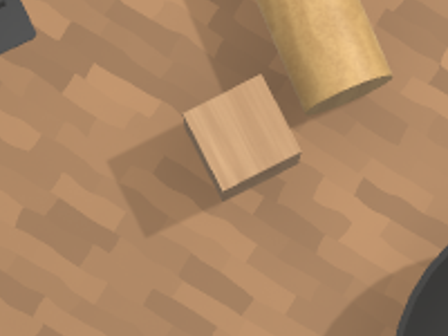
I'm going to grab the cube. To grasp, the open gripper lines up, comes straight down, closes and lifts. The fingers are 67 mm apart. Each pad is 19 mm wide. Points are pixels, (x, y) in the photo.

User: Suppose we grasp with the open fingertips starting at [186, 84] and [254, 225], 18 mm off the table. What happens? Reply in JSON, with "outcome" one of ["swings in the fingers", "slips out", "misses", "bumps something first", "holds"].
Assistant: {"outcome": "holds"}
